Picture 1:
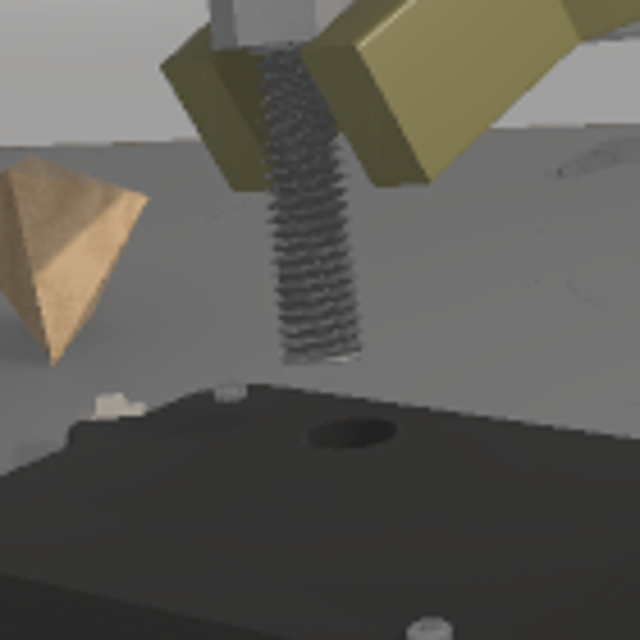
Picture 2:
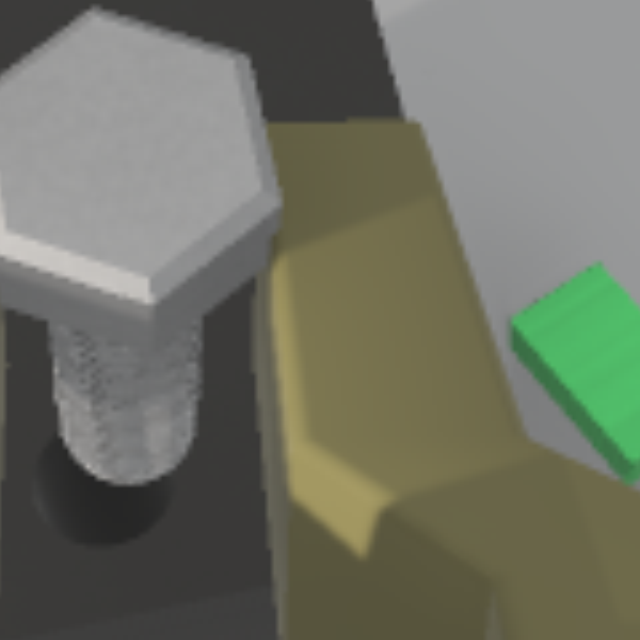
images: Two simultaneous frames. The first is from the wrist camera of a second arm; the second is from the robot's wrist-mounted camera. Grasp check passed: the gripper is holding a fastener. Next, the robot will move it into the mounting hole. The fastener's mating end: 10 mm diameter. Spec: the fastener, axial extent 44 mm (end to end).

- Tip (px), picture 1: [323, 360]
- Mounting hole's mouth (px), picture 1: [352, 433]
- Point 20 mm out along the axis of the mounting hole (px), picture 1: [335, 264]
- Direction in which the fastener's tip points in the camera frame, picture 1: [0.10, 0.99, 0.09]
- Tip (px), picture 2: [128, 420]
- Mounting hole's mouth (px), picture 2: [104, 479]
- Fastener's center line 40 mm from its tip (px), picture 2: [122, 179]
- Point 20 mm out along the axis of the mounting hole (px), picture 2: [60, 359]
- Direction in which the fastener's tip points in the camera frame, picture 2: [0.00, 0.38, 0.93]
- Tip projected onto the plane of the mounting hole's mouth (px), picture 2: [144, 468]
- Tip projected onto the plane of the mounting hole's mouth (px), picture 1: [330, 430]

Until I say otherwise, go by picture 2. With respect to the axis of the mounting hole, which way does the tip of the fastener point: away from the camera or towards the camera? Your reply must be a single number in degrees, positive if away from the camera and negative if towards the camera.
8

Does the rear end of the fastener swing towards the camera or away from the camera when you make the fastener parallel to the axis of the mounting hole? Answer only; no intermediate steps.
Away

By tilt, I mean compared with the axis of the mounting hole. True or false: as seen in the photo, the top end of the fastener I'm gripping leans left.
False

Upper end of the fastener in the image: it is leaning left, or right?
right
